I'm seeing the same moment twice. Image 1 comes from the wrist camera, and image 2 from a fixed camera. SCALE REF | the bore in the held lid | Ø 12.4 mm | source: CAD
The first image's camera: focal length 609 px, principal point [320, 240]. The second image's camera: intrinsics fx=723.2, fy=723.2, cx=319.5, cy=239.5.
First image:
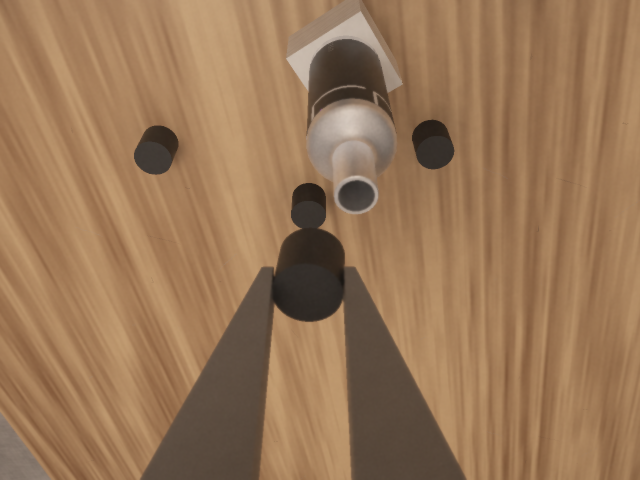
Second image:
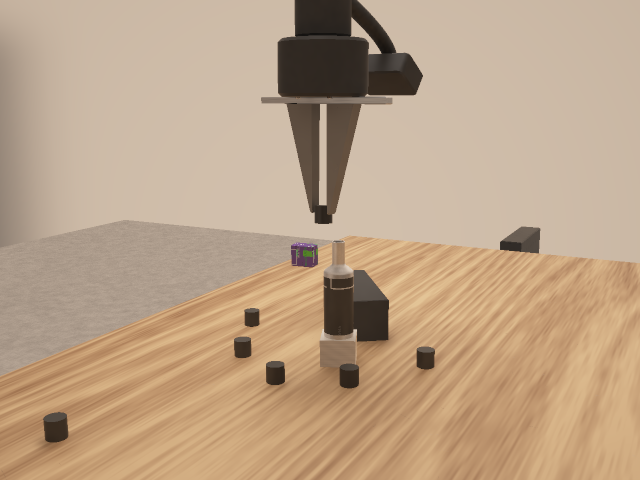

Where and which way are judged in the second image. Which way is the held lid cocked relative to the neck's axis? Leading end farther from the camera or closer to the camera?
Closer
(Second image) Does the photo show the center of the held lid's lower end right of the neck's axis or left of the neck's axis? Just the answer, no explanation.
Left
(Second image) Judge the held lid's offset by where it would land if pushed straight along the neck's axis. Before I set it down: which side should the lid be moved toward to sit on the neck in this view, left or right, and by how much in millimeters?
Right, 13.2 millimeters
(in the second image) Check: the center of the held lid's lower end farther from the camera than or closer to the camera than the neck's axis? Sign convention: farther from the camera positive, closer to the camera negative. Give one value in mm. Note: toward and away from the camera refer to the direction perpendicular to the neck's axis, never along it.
1.2
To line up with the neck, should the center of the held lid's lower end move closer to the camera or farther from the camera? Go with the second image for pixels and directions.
Closer
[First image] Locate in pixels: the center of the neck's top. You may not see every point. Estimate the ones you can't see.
[356, 196]
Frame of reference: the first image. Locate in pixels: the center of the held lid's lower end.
[312, 255]
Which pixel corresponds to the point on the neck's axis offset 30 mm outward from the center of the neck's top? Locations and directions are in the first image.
[362, 269]
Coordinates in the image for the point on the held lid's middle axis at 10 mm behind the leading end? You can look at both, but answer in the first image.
[309, 278]
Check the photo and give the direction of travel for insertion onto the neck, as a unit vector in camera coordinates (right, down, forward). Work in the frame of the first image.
[0.00, -0.59, 0.80]
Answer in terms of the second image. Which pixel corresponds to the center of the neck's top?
[338, 241]
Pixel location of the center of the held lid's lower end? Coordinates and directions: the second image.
[323, 223]
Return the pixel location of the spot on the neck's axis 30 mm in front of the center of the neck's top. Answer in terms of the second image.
[338, 207]
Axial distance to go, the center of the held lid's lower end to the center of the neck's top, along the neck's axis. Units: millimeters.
16.2 mm
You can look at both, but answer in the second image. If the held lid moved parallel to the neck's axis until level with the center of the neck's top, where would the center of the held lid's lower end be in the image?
[323, 241]
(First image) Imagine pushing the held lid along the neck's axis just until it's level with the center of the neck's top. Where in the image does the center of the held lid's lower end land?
[313, 218]
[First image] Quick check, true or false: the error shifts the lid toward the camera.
False
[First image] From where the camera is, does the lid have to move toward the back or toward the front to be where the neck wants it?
front
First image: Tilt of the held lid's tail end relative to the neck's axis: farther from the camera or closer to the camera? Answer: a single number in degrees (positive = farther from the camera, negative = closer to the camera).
-5.1
